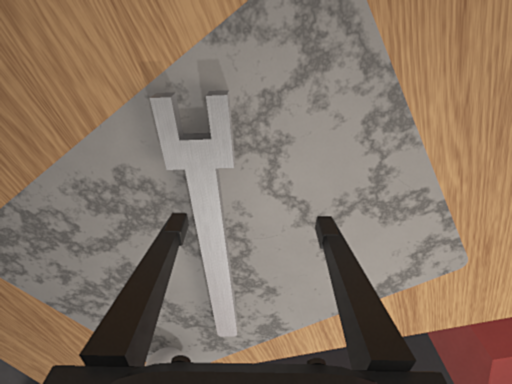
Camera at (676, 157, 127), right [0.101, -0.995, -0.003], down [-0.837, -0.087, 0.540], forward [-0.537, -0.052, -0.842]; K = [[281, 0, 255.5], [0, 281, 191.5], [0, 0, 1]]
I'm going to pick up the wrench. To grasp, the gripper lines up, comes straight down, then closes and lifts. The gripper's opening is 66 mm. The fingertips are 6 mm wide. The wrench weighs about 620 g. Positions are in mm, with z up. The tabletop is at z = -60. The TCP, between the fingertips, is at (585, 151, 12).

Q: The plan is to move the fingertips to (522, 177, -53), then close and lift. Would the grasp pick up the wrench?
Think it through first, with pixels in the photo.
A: Open fingertips: (174, 227) and (254, 229)
Their height above the table: 7 mm
Way in: clear.
The fingers overlap it by 6 mm from their tips.
Width at the pads: 21 mm
Once gripped, the pads press on it head-on.
Weight: about 620 g
Center of mass: (213, 235), 8 mm horizontally from the middle of where it's gripped
The pads can hold that.
Answer: Yes
